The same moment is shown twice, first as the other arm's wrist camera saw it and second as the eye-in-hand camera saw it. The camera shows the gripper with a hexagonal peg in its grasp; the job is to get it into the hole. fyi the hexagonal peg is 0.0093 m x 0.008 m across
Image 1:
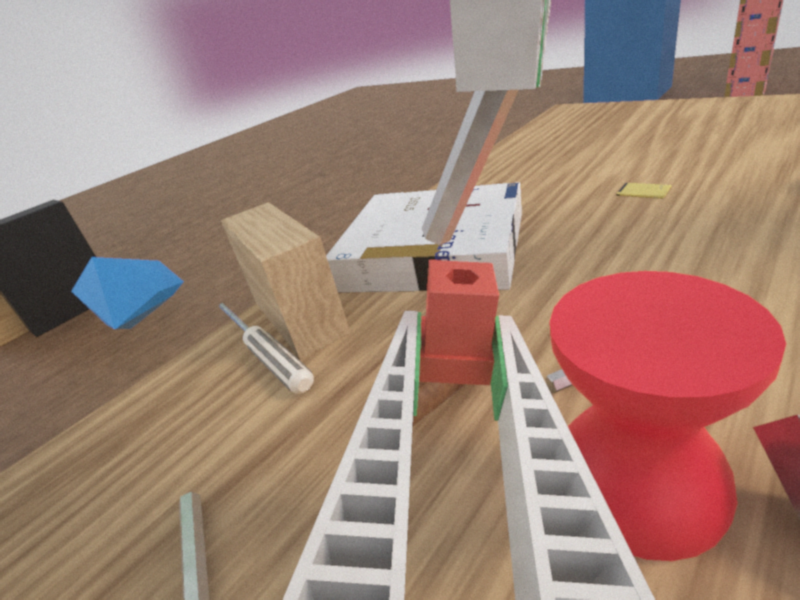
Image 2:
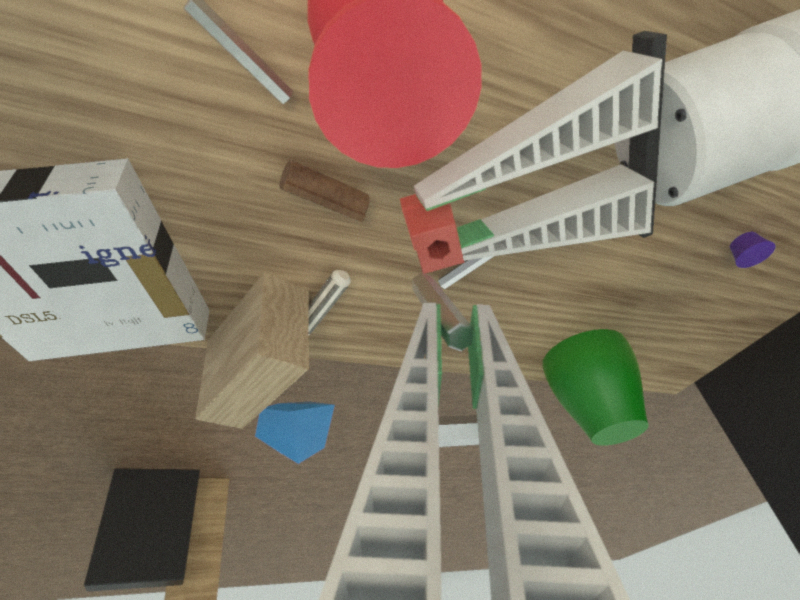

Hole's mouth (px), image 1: (462, 276)
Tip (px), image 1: (435, 236)
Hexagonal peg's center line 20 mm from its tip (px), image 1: (459, 177)
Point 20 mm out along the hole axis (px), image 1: (469, 210)
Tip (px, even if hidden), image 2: (421, 282)
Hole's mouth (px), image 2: (438, 250)
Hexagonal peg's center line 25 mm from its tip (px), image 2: (436, 304)
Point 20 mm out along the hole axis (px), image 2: (447, 278)
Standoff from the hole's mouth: 7.1 mm
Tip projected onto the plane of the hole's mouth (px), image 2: (419, 272)
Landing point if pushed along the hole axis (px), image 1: (433, 257)
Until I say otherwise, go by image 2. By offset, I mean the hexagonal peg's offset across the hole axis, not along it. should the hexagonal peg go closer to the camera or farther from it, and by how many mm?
closer to the camera, 8.3 mm
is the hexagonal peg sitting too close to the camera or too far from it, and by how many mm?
too far from the camera, 8.3 mm
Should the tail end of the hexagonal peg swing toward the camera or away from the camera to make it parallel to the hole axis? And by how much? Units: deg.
16° away
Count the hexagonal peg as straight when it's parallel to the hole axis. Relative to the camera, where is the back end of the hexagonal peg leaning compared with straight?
Toward the camera
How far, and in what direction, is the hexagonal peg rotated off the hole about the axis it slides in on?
13 degrees clockwise
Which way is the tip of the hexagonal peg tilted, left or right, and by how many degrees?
Left, 9 degrees
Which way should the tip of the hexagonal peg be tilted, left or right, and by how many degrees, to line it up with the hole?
Right, 9 degrees
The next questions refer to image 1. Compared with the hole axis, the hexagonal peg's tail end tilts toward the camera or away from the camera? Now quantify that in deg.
8° toward
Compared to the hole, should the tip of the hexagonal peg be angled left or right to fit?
Right.
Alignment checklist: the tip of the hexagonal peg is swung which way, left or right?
left
